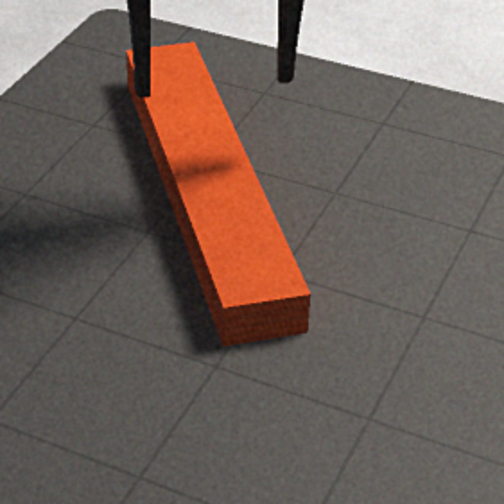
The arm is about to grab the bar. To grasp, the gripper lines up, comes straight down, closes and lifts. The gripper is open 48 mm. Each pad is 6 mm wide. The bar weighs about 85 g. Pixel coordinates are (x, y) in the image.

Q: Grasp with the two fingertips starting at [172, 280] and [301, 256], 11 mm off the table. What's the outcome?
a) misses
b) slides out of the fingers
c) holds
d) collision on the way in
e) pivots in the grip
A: c
